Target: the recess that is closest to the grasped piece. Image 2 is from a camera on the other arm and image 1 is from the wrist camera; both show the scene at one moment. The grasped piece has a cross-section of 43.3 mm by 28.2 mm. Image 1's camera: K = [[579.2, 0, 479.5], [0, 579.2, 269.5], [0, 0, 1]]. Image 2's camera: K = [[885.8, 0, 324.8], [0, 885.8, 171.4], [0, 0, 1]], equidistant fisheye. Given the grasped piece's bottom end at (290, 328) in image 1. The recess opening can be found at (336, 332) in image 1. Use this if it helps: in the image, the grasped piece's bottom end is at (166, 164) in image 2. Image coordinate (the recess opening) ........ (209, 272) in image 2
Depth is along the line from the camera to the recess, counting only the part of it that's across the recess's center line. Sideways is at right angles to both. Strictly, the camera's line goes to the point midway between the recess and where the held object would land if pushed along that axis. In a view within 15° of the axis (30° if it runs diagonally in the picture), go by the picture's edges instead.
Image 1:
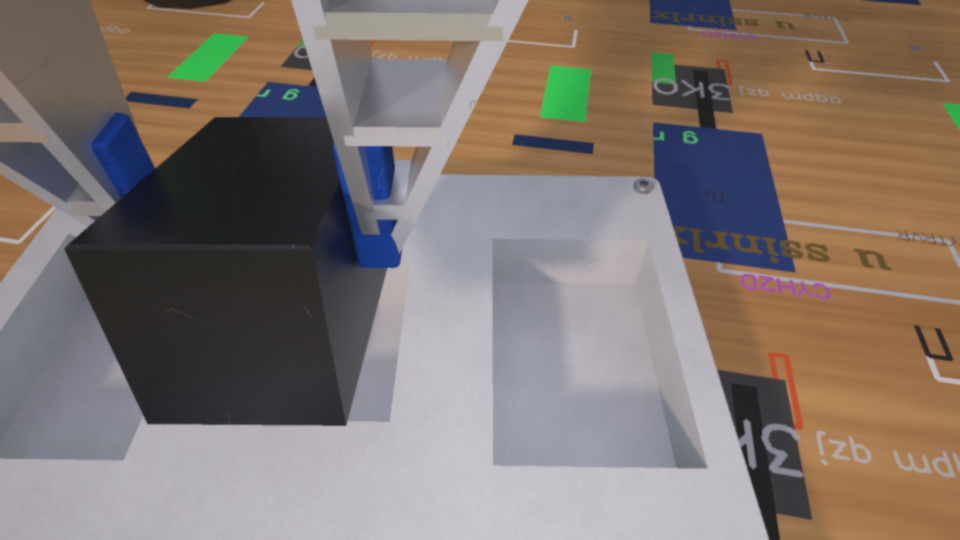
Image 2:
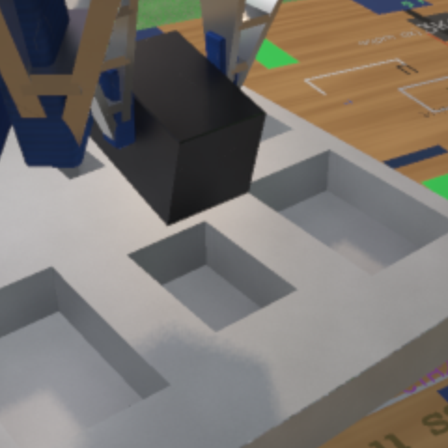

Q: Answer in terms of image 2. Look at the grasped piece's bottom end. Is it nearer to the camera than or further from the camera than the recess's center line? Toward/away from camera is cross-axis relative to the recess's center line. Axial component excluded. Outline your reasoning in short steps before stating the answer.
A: Image 2: lower end at (166, 164), recess at (209, 272)
Image 1: lower end at (290, 328), recess at (336, 332)
Let g be the gap along the axis, d the offset away from image 2's camera, and s the offset to the right in image 2
s ≈ -11.5 mm
In image 2 it looks 31.6 mm out along the axis: 0.79 g + 0.61 d + 0.02 s = 31.6
In image 1 it looks 2.9 mm out along the axis: 0.62 g - 0.42 d + 0.66 s = 2.9
Solving: g = 27.8 mm, d = 16.1 mm
Answer: Further
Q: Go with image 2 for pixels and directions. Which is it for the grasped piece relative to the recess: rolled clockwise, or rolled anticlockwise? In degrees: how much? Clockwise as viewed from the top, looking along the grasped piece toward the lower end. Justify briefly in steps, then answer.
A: Across its lower end, its midline runs from (126, 178) to (203, 149)
Matched to the recess, that would run from (126, 178) to (203, 149)
So it's rolled about 0°
Answer: 0°
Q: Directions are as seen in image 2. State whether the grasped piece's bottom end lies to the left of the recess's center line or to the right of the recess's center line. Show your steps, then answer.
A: Lower end at (166, 164), recess at (209, 272)
Gap along the axis ≈ 27.9 mm
Pushed straight in, it lands at (170, 242)
Its miss has a component of 38.2 px to the left
Scale that way ≈ 3.31 px/mm
Offset = 38.2 / 3.31 = 11.5 mm
Answer: Left
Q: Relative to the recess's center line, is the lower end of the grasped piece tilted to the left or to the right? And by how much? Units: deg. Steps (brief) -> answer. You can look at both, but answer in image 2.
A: Lower end at (166, 164)
30 mm back along its center line: (177, 81)
If it were straight, that would be at (162, 70)
The difference has a component of 15.4 px to the right
At about 3.66 px/mm, that's 15.4 / 3.66 = 4.2 mm
Its top leans asin(4.2 / 30) = 8° that way, so its lower end points to the left
Answer: 8° left
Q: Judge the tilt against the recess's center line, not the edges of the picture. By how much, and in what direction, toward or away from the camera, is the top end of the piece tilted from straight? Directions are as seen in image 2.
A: 11° toward the camera
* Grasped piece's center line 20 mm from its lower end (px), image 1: (266, 228)
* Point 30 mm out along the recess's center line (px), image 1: (308, 239)
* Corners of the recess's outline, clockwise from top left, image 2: (126, 254), (205, 220), (298, 289), (215, 332)
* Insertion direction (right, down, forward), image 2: [-0.05, 0.86, 0.52]
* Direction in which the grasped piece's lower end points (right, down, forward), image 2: [-0.22, 0.74, 0.64]
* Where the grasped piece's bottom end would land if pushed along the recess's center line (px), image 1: (322, 409)
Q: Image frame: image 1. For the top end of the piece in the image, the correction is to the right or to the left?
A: left
